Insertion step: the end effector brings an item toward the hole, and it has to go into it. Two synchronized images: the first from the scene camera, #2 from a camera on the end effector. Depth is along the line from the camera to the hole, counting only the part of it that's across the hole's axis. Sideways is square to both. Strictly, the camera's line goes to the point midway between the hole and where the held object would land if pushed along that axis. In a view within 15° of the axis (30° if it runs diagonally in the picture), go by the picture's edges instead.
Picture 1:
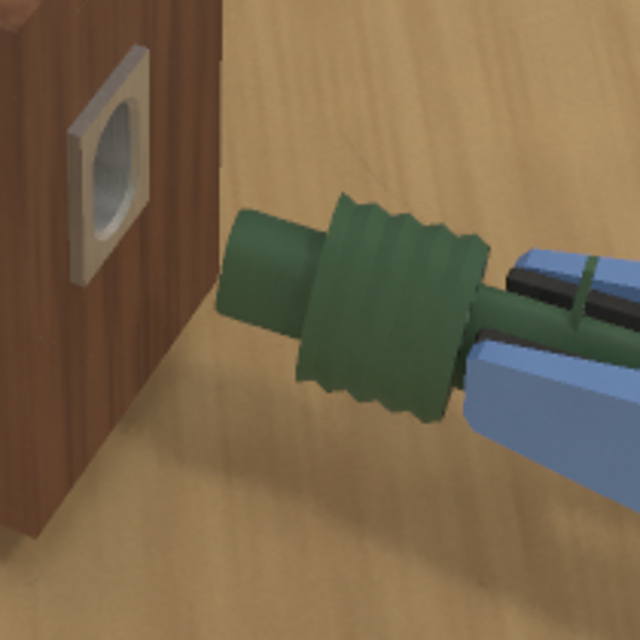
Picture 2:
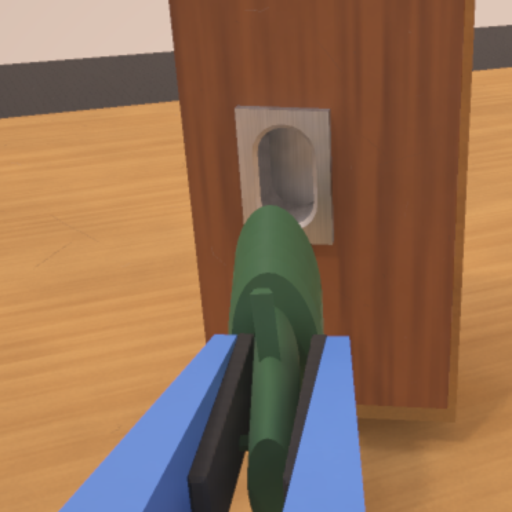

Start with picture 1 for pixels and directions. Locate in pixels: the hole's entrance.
(116, 169)
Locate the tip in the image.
(228, 259)
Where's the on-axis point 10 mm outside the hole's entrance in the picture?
(201, 200)
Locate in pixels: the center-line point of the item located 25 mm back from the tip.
(454, 332)
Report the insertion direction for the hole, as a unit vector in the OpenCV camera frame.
[-0.89, -0.32, 0.33]
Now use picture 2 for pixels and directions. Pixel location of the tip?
(279, 258)
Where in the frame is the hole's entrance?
(285, 179)
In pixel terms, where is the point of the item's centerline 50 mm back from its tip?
(274, 482)
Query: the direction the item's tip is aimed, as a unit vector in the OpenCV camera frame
[-0.11, -0.60, 0.79]
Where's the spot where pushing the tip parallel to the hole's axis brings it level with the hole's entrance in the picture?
(294, 228)
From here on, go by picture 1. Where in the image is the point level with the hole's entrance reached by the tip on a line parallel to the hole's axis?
(122, 219)
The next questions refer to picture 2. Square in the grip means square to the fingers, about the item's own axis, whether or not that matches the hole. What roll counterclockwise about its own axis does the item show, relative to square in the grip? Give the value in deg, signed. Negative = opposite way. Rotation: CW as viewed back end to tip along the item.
+2
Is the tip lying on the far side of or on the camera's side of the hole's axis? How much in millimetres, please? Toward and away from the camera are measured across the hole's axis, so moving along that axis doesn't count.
Far side, 7.0 mm
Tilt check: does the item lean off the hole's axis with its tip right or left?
Left
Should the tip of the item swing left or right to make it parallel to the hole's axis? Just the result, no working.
Right
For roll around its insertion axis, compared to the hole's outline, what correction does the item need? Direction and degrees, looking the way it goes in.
Clockwise 2°
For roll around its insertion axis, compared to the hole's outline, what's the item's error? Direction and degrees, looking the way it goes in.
Counterclockwise 2°
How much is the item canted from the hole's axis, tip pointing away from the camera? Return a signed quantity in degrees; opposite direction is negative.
-1
